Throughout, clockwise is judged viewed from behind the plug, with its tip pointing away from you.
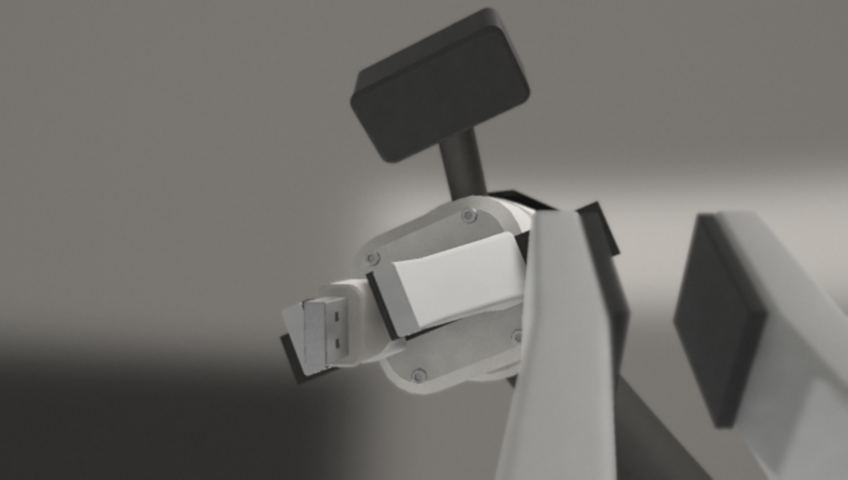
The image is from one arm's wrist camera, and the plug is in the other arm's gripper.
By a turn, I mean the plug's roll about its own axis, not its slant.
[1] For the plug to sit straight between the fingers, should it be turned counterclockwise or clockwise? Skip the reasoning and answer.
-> Clockwise
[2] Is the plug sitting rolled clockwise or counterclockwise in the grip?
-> Counterclockwise
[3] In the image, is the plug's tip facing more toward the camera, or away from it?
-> Toward
